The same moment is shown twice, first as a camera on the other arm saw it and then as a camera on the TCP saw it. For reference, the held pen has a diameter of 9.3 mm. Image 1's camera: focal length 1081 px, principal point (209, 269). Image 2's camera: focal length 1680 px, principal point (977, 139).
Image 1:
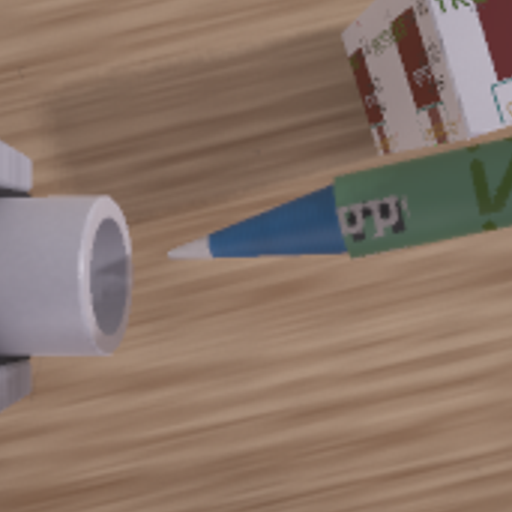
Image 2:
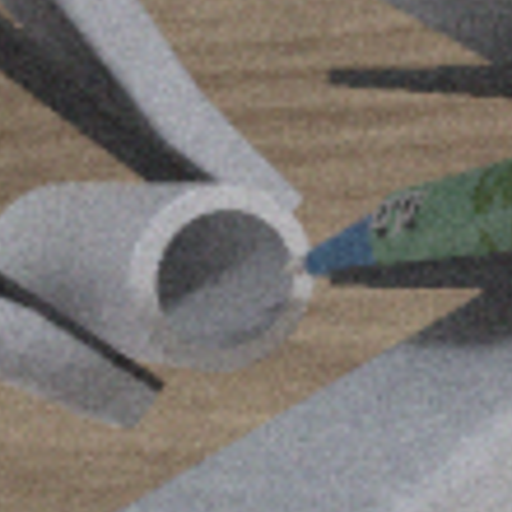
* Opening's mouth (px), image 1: (109, 276)
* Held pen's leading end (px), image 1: (169, 255)
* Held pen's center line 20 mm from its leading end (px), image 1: (339, 218)
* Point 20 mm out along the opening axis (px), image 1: (282, 276)
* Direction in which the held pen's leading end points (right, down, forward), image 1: [-0.95, 0.20, 0.26]
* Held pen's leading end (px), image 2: (286, 270)
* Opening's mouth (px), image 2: (226, 278)
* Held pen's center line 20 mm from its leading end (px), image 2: (411, 239)
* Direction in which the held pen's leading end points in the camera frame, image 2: [-0.80, 0.19, 0.57]
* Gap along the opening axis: 6.6 mm
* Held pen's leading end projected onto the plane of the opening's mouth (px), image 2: (254, 267)
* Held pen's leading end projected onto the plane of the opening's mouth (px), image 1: (114, 255)
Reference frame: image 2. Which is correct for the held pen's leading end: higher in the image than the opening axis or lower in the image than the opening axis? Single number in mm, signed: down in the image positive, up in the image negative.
-1.3
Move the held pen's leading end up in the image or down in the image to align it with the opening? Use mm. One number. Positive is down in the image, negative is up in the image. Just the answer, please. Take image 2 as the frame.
+1.3
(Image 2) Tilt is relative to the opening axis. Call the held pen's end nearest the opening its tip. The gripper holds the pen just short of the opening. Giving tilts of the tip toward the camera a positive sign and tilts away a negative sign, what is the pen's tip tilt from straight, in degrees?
+4°
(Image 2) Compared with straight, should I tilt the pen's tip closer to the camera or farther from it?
Farther from the camera.
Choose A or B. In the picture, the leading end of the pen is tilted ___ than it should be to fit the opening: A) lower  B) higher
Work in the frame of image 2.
A
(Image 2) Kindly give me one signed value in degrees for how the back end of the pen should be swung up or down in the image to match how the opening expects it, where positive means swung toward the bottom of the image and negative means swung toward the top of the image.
+11°
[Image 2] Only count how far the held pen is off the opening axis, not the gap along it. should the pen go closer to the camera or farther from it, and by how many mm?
closer to the camera, 2.6 mm
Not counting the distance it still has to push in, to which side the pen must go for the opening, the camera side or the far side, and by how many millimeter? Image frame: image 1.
To the camera side, 1.6 mm.
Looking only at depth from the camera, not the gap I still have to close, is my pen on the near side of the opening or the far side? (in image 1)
It's on the far side.
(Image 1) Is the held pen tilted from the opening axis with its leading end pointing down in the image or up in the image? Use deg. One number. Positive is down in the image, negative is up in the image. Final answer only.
+11
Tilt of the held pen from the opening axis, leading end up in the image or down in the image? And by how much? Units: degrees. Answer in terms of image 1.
11 degrees down
